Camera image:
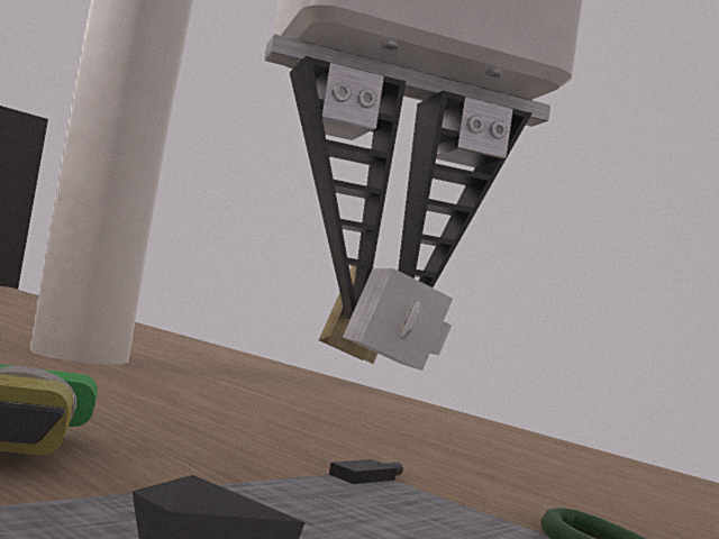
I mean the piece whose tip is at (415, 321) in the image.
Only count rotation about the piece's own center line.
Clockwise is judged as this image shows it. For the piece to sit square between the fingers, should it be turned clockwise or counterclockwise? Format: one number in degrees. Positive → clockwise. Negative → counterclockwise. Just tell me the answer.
-16

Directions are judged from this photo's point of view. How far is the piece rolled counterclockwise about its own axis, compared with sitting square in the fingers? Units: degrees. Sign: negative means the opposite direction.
-16

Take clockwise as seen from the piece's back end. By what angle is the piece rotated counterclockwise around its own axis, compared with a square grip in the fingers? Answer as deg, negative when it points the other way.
16

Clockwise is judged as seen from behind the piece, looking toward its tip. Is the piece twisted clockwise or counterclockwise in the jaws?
Counterclockwise
